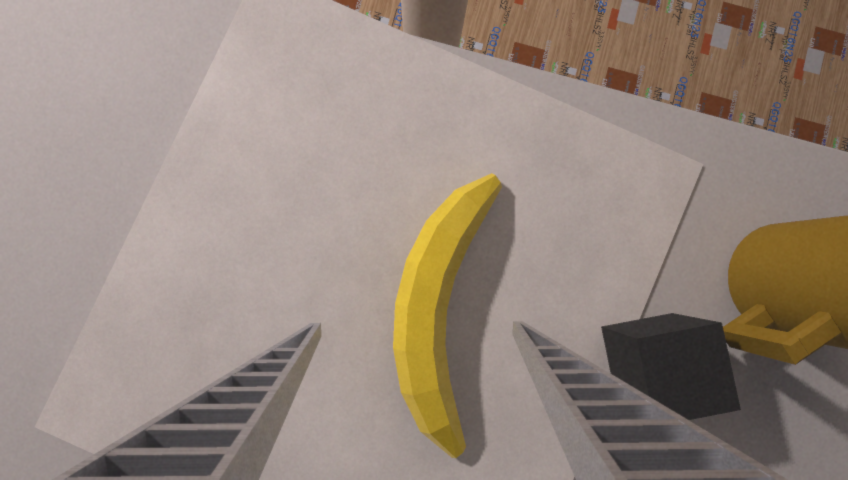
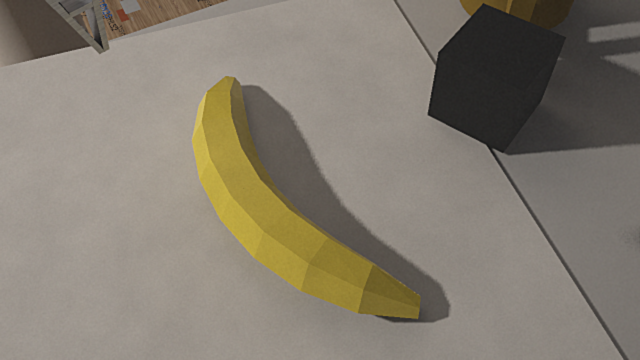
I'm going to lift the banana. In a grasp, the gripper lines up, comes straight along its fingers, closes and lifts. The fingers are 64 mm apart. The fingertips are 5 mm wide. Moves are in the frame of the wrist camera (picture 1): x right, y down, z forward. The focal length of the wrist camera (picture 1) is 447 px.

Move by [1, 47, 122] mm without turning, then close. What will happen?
It's held firmly, and lifts cleanly.

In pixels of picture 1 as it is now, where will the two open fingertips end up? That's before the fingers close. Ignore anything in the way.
[369, 367] and [474, 366]

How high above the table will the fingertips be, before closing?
7 mm

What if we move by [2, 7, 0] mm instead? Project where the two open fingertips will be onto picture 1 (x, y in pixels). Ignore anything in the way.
[326, 351] and [518, 349]

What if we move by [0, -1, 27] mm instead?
[337, 313] and [499, 311]

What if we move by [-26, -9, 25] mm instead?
[267, 292] and [432, 291]
